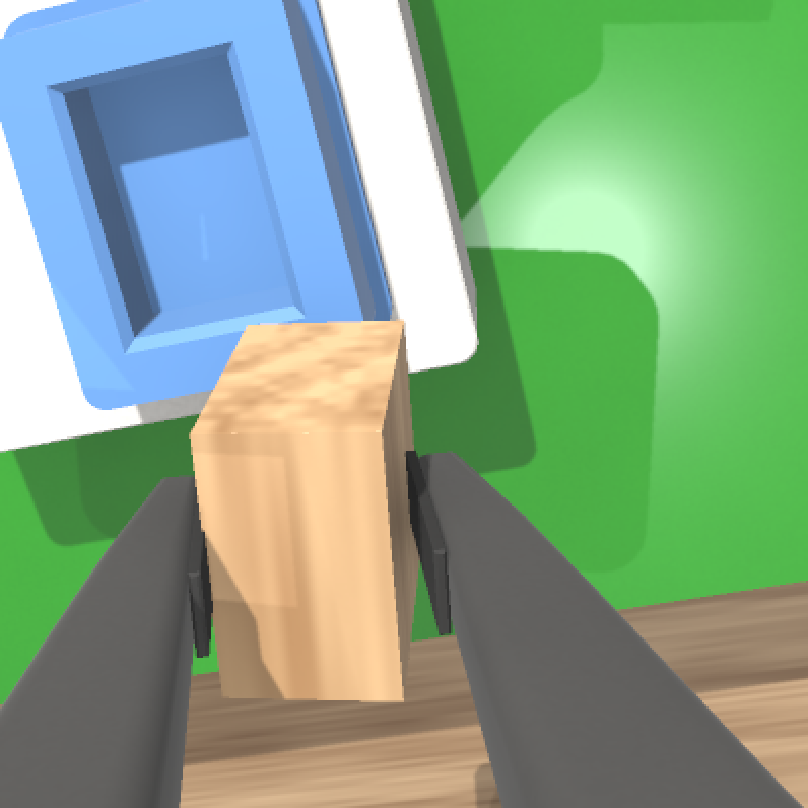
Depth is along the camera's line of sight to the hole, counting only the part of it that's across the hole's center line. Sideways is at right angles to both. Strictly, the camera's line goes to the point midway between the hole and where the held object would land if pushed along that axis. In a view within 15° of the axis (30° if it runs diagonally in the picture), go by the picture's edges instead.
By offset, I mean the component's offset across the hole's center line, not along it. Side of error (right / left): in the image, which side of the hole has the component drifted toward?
Right
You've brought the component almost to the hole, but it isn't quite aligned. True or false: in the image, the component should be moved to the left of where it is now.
True
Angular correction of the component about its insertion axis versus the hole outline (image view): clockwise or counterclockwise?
counterclockwise
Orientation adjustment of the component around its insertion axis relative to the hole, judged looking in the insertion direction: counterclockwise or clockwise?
counterclockwise
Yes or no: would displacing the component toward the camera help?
Yes
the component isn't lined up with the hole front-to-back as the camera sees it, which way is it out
back, away from the camera
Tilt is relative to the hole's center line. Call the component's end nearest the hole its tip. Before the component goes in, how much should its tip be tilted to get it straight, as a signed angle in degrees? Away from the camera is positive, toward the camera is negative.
+3°
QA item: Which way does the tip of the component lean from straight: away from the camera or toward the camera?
The tip leans 3° toward the camera.
